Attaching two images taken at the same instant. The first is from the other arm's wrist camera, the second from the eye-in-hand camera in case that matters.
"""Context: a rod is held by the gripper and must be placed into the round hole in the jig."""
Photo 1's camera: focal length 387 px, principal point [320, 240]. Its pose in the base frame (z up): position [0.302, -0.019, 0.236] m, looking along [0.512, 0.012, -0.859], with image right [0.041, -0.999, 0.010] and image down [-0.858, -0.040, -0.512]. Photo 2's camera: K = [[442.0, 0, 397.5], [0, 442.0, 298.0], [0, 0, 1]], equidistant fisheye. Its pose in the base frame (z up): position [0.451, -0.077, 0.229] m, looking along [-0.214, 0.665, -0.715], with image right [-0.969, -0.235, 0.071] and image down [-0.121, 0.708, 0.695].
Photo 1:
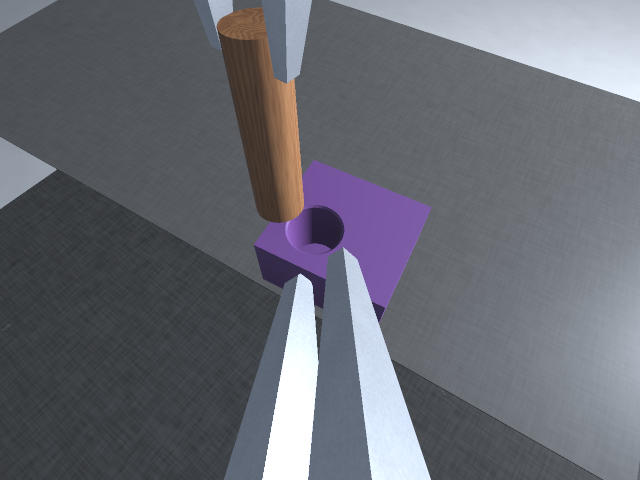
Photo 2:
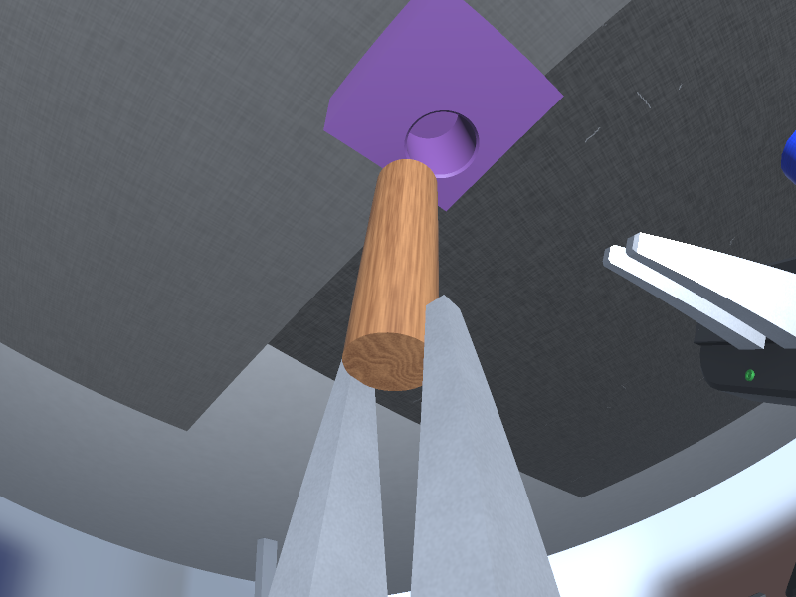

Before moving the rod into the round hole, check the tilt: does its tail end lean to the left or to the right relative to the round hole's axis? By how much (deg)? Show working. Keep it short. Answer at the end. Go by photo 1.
Tip at [280, 204]
50 mm back along its center line: [267, 119]
If it were straight, that would be at [270, 129]
The difference has a component of 2.5 px to the left
At about 2.52 px/mm, that's 2.5 / 2.52 = 1.0 mm
Its tail end leans asin(1.0 / 50) = 1° that way, so its tip points to the right
Answer: 1 degree left

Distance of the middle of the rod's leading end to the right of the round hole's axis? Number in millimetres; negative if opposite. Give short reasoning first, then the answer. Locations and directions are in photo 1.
Tip at [280, 204], round hole at [314, 228]
Gap along the axis ≈ 5.4 mm
Pushed straight in, it lands at [281, 210]
Its miss has a component of 32.4 px to the left
Scale that way ≈ 1.97 px/mm
Offset = 32.4 / 1.97 = 16.4 mm
Answer: -16.4

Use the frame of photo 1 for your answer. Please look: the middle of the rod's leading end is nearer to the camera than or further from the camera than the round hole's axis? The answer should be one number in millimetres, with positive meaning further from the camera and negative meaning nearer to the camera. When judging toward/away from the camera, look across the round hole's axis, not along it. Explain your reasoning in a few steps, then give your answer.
Photo 1: tip at [280, 204], round hole at [314, 228]
Photo 2: tip at [406, 186], round hole at [442, 145]
Let g be the gap along the axis, d the offset away from photo 1's camera, and s the offset to the right in photo 1
s ≈ -16.5 mm
In photo 1 it looks 12.2 mm out along the axis: 0.54 g + 0.84 d + 0.07 s = 12.2
In photo 2 it looks 10.3 mm out along the axis: 0.44 g - 0.42 d - 0.79 s = 10.3
Solving: g = 5.6 mm, d = 12.3 mm
Answer: 12.3

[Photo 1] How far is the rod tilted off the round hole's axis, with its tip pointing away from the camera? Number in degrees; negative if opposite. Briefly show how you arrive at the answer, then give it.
If it were straight, the rod would be seen about 36° from end-on
It's seen about 44° from end-on
Its tail end leans 44 - 36 = 8° further from the camera, so its tip points nearer to the camera
Answer: -8

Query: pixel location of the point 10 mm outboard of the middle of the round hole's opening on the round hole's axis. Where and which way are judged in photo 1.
[314, 217]

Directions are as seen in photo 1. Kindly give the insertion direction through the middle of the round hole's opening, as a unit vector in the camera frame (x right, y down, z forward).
[-0.01, 0.51, 0.86]

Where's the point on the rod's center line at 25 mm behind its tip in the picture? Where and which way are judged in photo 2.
[403, 221]

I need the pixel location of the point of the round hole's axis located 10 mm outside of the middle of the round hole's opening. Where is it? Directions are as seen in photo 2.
[446, 156]

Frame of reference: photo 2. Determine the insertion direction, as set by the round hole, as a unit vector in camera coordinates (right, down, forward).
[-0.07, -0.70, 0.72]

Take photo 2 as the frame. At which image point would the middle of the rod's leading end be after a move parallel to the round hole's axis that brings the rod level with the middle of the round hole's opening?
[405, 179]

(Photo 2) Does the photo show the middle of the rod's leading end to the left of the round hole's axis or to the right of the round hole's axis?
left
